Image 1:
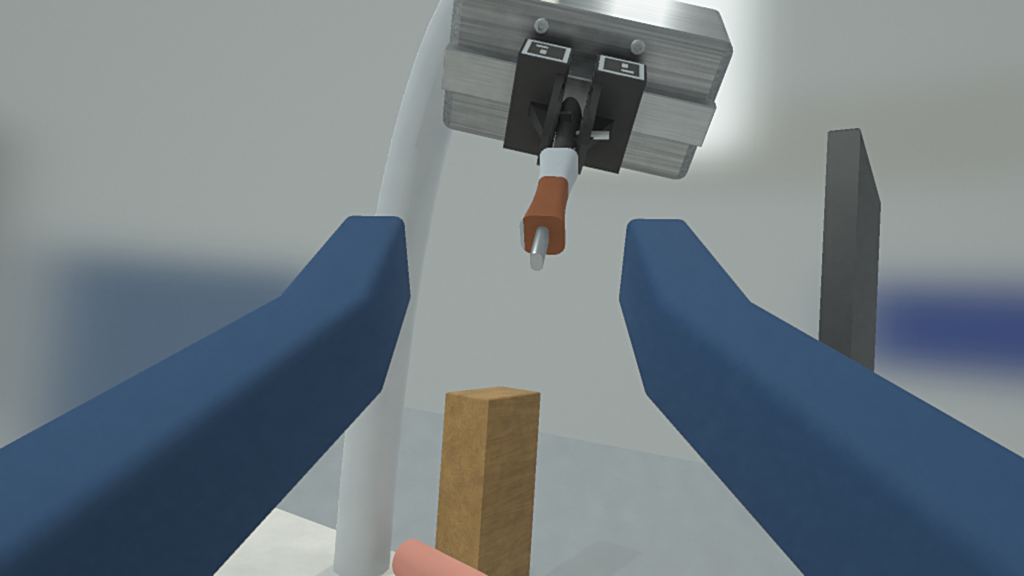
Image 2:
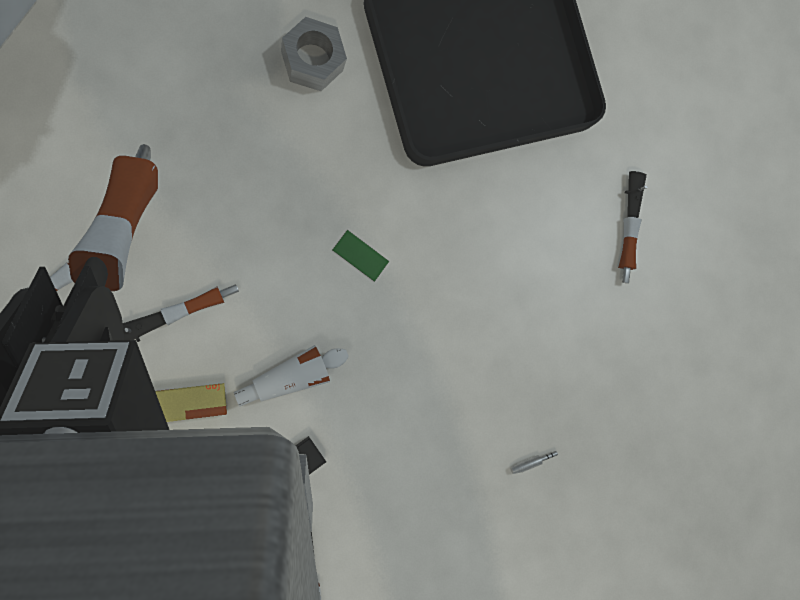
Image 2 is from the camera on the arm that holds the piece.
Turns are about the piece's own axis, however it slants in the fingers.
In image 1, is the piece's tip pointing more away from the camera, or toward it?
toward
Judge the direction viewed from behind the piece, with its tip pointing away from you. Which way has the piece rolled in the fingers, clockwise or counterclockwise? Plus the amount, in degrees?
clockwise, 12.5 deg
